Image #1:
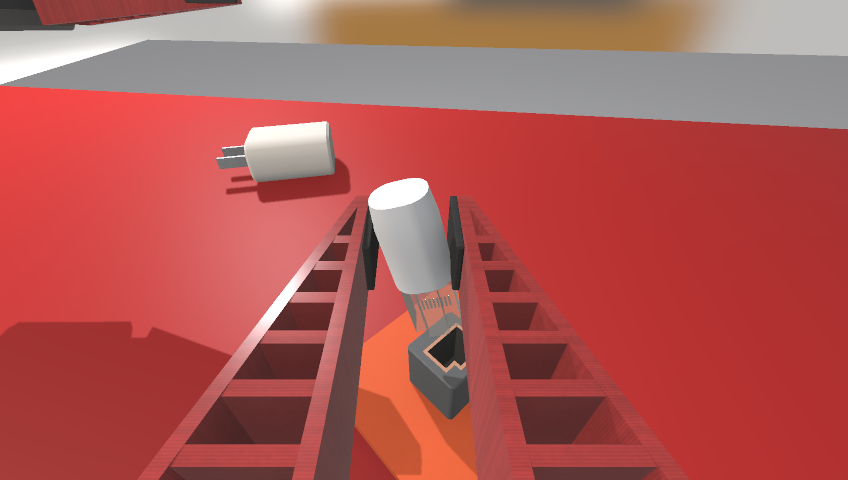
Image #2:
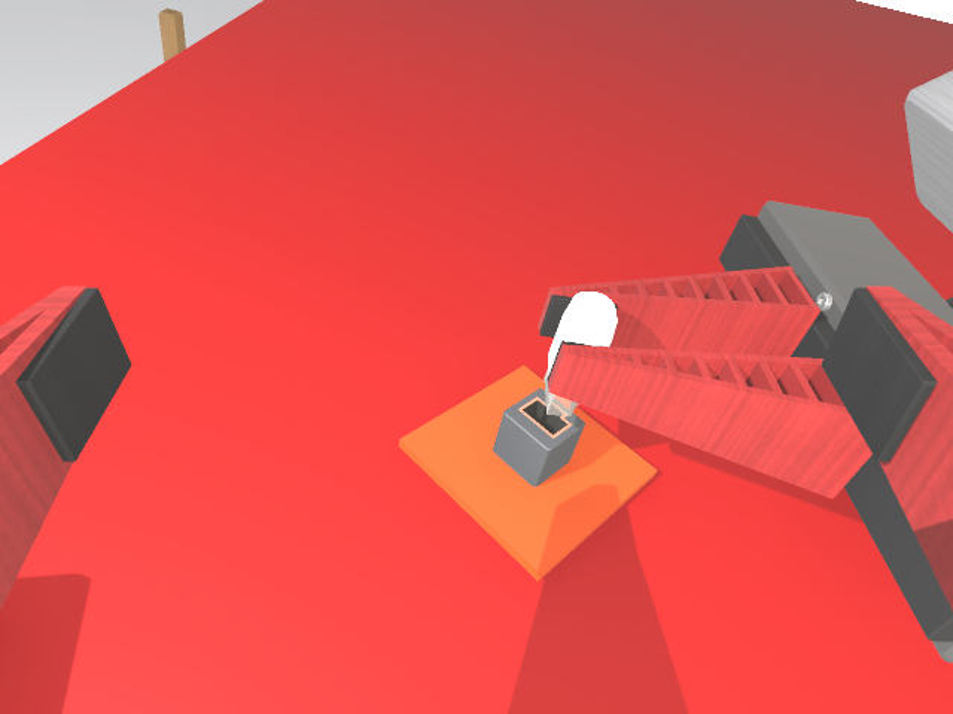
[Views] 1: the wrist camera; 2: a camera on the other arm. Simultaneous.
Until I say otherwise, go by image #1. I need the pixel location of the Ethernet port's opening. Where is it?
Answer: (451, 346)
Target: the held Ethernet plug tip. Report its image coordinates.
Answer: (438, 318)
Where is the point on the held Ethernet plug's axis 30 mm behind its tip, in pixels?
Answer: (408, 224)
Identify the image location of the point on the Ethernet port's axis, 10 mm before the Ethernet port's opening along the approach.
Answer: (453, 323)
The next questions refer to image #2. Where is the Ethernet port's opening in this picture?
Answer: (545, 417)
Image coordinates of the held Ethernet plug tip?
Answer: (557, 397)
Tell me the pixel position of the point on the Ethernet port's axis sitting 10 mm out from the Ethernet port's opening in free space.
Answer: (553, 393)
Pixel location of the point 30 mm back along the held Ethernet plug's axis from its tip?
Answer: (585, 332)
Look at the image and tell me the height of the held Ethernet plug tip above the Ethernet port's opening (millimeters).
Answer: 12.2 mm
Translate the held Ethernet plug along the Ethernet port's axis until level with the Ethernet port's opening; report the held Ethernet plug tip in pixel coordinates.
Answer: (546, 427)
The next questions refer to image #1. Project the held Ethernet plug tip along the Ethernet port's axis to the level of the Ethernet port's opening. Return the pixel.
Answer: (437, 346)
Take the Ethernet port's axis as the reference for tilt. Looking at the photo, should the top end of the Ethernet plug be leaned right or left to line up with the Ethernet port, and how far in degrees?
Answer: Right, 14°
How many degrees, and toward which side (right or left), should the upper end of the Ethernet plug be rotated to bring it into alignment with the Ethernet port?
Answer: 14° to the right
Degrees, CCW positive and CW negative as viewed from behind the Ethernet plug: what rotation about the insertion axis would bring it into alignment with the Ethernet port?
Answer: 43°
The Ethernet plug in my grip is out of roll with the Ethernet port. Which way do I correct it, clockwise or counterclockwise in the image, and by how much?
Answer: Counterclockwise, by 43°.
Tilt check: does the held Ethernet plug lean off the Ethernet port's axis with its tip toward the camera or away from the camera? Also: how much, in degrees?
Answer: toward, 2°
